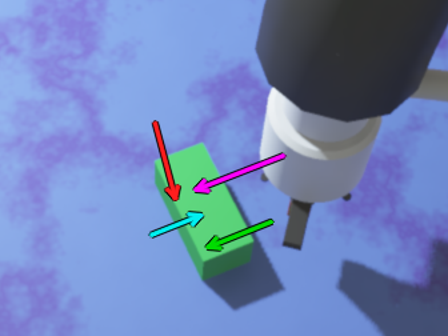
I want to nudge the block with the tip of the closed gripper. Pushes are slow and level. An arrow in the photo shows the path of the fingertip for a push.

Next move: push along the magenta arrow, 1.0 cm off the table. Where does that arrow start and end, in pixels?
From (283, 155) to (196, 189)

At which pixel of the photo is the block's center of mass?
(202, 211)

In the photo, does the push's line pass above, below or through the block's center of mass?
Above it

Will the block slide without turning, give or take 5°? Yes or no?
No
